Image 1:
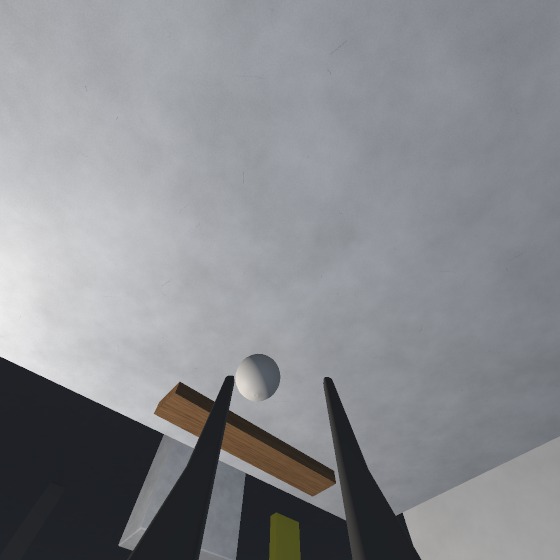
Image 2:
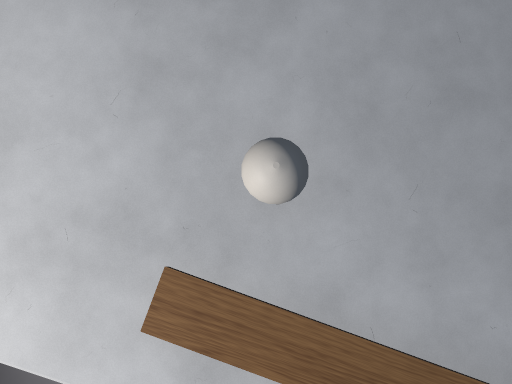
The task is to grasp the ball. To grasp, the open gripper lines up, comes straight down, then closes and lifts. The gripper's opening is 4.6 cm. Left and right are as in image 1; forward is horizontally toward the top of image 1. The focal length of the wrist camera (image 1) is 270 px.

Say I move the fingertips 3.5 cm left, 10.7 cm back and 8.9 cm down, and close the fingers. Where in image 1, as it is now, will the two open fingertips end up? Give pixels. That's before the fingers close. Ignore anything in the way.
(221, 388) and (267, 389)

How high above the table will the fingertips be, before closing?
2.6 cm

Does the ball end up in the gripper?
No

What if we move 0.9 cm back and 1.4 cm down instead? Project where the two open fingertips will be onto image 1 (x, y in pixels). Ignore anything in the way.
(239, 371) and (319, 373)

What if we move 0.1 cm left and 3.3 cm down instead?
(241, 338) and (314, 339)

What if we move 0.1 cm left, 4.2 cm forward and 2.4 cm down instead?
(234, 286) and (321, 287)

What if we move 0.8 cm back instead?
(235, 390) and (322, 391)
